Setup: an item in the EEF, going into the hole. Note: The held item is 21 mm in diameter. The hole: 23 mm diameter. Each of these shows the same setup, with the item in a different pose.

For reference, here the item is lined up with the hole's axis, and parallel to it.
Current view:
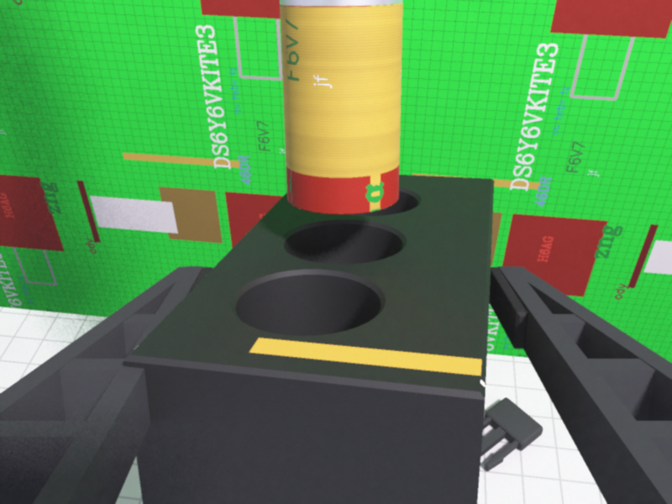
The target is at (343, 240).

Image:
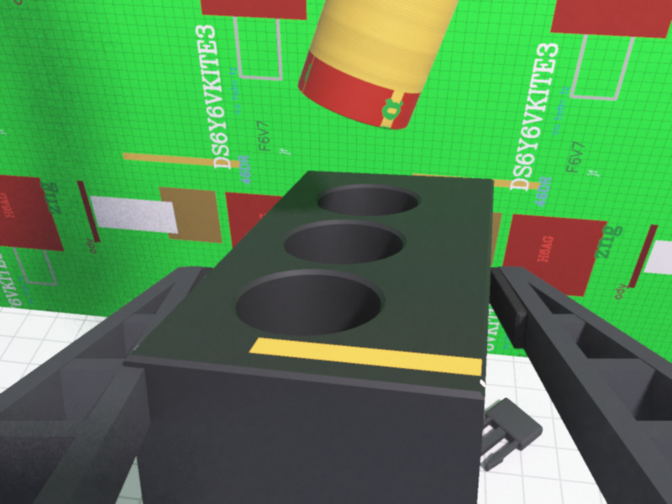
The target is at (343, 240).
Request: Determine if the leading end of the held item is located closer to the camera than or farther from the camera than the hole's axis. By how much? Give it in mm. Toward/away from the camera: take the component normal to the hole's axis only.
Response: 0.5 mm closer

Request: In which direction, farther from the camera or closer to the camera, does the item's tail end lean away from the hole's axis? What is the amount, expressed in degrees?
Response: 4° closer

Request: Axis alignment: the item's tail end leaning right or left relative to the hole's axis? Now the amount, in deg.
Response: 20° right

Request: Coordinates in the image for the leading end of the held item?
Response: (352, 106)

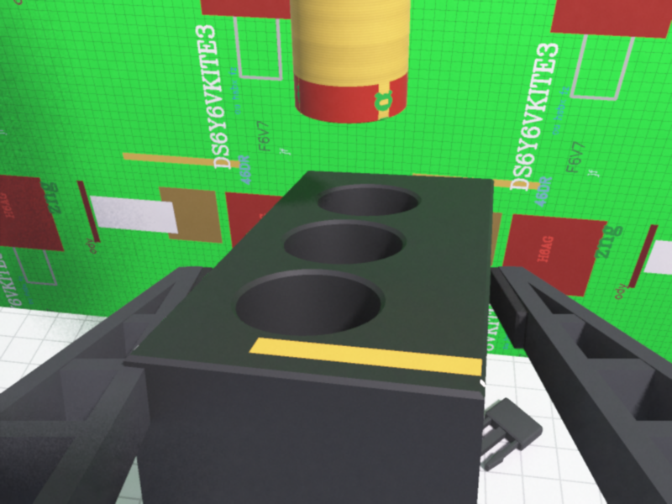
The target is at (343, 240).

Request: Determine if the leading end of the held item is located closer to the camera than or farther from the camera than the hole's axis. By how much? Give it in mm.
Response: 5.9 mm farther

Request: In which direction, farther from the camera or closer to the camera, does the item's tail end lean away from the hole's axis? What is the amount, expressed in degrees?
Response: 10° closer

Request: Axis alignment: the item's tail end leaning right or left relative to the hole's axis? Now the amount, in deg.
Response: 0°

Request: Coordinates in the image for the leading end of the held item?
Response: (350, 104)

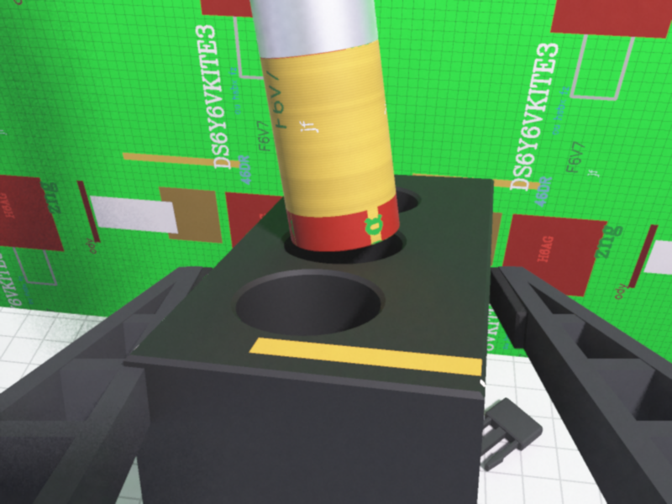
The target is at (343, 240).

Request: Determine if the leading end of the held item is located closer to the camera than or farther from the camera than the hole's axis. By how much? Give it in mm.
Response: 0.6 mm farther

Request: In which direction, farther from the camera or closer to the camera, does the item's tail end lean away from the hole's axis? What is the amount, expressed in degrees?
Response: 0°

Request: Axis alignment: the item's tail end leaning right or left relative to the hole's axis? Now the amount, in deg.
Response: 7° left

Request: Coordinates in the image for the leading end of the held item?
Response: (345, 232)

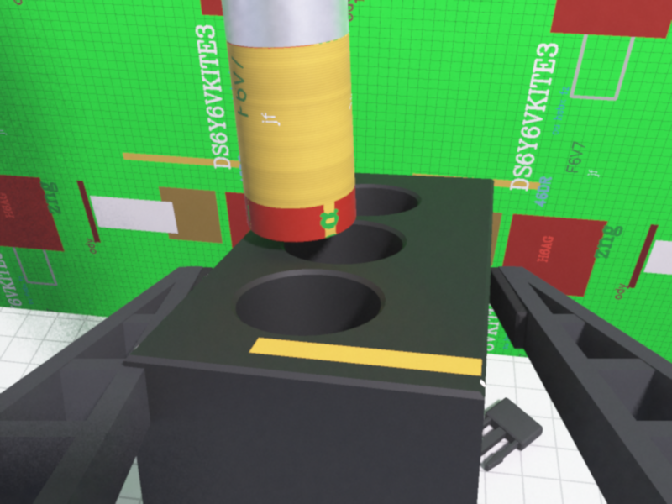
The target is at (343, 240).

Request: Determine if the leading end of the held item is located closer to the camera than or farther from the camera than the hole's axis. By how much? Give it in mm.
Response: 2.1 mm farther

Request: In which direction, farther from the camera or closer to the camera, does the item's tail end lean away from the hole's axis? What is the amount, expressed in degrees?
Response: 6° closer

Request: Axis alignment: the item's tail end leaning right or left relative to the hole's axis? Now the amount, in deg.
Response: 2° left

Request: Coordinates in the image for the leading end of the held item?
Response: (302, 219)

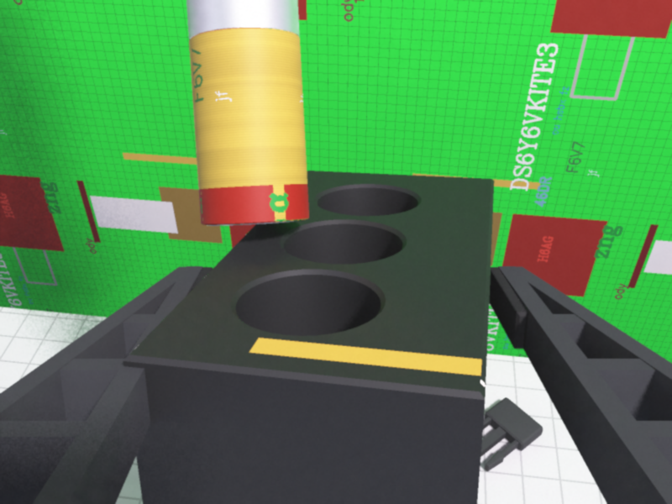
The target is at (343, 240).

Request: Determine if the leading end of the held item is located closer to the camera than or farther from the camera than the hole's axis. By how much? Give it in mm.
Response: 3.3 mm farther

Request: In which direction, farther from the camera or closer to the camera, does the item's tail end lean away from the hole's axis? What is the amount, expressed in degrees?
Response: 17° farther

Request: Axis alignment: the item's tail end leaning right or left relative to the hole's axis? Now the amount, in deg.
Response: 1° left

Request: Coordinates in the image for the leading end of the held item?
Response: (255, 222)

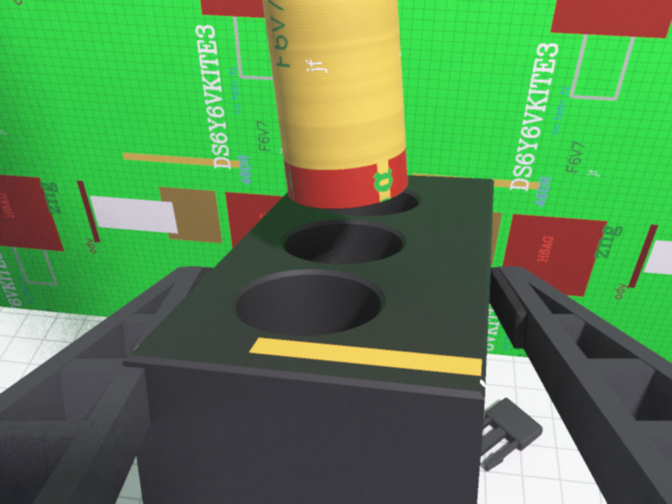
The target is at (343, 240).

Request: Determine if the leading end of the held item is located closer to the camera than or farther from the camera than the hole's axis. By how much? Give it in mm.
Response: 9.0 mm closer

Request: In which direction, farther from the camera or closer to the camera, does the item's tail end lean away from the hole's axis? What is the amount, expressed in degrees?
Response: 3° closer

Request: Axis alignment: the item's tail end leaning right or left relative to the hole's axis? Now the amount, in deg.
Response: 5° left

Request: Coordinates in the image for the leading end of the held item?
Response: (347, 188)

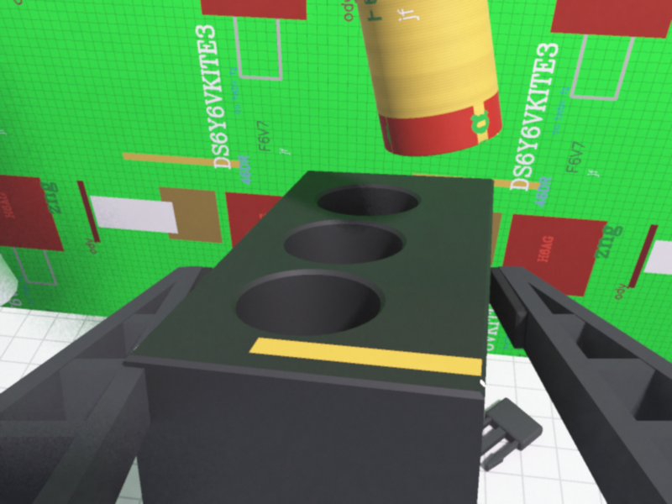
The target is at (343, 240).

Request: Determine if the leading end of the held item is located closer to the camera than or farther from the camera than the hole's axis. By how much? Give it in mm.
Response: 1.7 mm closer

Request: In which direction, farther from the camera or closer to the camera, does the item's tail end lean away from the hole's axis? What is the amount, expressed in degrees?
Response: 4° closer

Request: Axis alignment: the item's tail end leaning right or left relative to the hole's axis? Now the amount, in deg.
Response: 11° left

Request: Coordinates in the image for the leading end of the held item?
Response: (442, 137)
